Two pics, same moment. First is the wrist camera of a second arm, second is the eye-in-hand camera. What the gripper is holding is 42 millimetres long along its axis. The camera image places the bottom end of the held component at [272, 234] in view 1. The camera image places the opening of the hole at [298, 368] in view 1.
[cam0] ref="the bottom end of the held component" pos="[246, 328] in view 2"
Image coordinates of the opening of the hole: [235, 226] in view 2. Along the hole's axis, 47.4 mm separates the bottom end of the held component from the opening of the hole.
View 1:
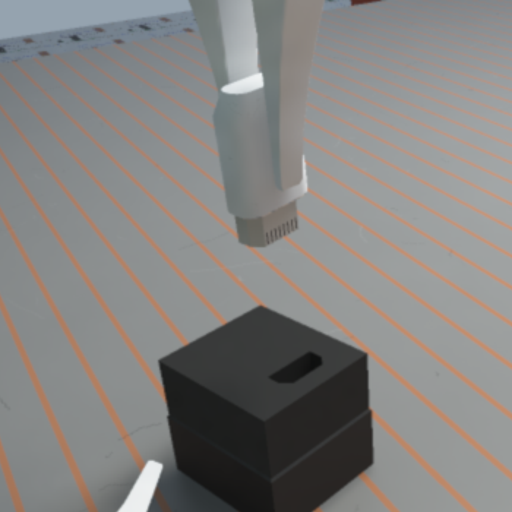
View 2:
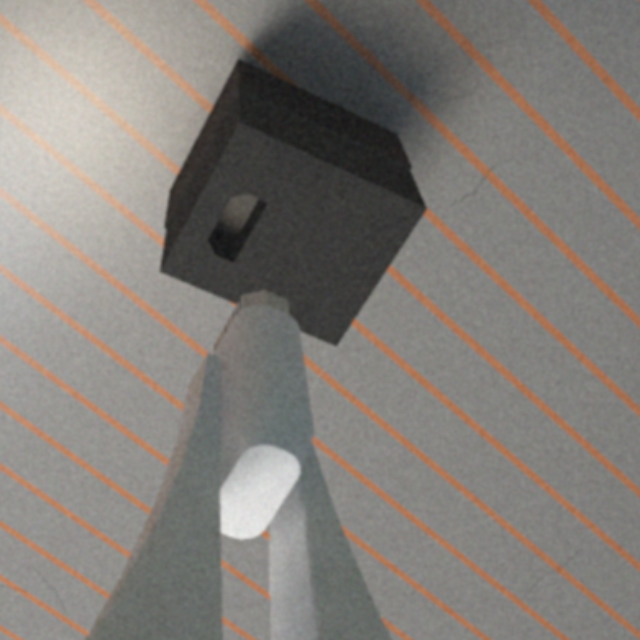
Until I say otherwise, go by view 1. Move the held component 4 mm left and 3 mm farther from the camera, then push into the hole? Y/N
No. That move goes the wrong way. Tilt the held component's tail end 2° farther from the camera, pivoting on its tip. Move the held component 4 mm right and 3 mm farther from the camera. Then push it straight in.
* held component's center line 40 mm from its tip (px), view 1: [253, 90]
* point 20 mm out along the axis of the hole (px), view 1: [293, 312]
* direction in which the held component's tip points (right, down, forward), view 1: [0.07, 0.83, 0.55]
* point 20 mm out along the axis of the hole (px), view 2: [235, 271]
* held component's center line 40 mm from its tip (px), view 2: [252, 482]
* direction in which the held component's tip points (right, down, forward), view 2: [0.00, -0.34, 0.94]
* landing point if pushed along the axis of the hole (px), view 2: [244, 209]
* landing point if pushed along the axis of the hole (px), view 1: [287, 376]

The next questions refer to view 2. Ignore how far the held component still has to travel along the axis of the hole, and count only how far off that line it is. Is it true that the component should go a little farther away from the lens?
Yes

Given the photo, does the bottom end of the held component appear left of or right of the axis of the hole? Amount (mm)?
right, 2 mm
